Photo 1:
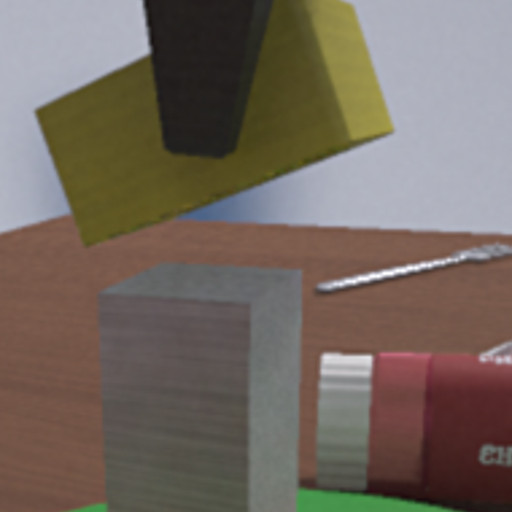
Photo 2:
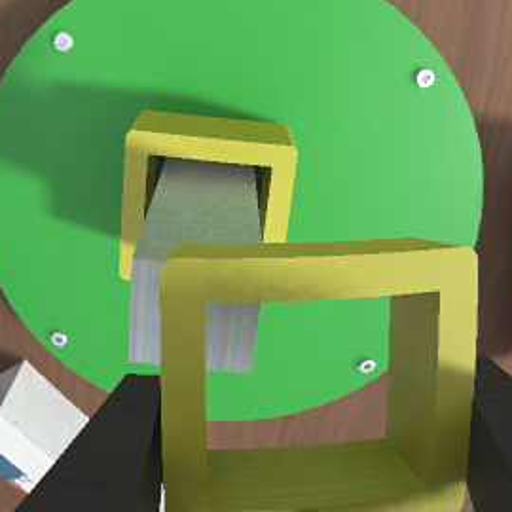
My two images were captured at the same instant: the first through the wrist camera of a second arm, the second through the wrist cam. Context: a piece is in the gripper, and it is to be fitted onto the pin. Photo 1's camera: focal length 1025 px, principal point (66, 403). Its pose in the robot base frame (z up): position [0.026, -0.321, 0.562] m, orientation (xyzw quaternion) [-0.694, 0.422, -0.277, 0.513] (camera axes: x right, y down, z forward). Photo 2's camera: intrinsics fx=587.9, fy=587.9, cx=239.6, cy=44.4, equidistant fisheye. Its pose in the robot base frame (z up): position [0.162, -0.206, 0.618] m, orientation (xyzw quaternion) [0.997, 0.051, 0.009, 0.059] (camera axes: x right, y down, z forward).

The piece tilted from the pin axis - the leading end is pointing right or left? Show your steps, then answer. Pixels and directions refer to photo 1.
Leading end at (246, 188)
10 mm back along its center line: (224, 125)
If it were straight, that would be at (246, 120)
The difference has a component of 22.1 px left
At about 6.68 px/mm, that's 22.1 / 6.68 = 3.3 mm
Its tail end leans asin(3.3 / 10) = 19° that way, so its leading end points right
Answer: Right
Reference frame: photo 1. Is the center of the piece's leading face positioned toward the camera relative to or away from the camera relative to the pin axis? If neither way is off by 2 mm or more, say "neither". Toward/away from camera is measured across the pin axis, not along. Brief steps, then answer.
Photo 1: leading end at (246, 188), pin at (202, 280)
Photo 2: leading end at (298, 365), pin at (193, 319)
Let g be the gap along the axis, d the offset away from photo 1's camera, and s the offset to the right in photo 1
s ≈ 6.5 mm
In photo 1 it looks 14.1 mm out along the axis: 0.98 g + 0.21 d = 14.1
In photo 2 it looks 17.4 mm across the axis (right is positive): 0.93 d + 0.37 s = 17.4
Solving: g = 10.9 mm, d = 16.1 mm
Answer: Away
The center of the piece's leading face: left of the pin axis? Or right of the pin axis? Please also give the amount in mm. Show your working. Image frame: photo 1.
Leading end at (246, 188), pin at (202, 280)
Gap along the axis ≈ 10.9 mm
Pushed straight on, it lands at (246, 258)
Its miss has a component of 43.4 px right
Scale that way ≈ 6.72 px/mm
Offset = 43.4 / 6.72 = 6.5 mm
Answer: 6.5 mm right
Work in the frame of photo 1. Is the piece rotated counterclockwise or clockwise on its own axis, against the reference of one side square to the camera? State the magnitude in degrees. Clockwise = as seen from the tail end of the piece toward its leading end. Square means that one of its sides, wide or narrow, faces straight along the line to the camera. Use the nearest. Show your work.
Across its leading end, its midline runs from (131, 233) to (377, 136)
Square to the camera, that would run from (122, 235) to (377, 137)
So it's rolled about 16° clockwise
Answer: 16° clockwise
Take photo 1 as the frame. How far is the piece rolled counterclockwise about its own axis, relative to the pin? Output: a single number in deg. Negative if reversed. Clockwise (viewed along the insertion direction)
5
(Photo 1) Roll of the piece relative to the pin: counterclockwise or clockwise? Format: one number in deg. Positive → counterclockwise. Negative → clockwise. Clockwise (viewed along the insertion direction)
5
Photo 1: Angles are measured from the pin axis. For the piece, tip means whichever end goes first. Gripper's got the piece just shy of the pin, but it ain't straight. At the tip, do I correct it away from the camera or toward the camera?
Away
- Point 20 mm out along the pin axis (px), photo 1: (201, 137)
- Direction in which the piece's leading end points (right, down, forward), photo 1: [0.35, 0.93, 0.11]
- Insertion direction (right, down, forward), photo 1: [0.05, 0.95, 0.32]
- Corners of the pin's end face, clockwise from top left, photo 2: (131, 257), (265, 271), (250, 373), (128, 361)
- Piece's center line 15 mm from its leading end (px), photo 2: (316, 395)
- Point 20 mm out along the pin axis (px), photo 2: (185, 392)
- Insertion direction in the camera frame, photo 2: [-0.01, -0.12, 0.99]
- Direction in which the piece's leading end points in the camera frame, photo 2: [-0.07, 0.24, 0.97]
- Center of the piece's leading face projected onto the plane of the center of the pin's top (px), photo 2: (292, 328)
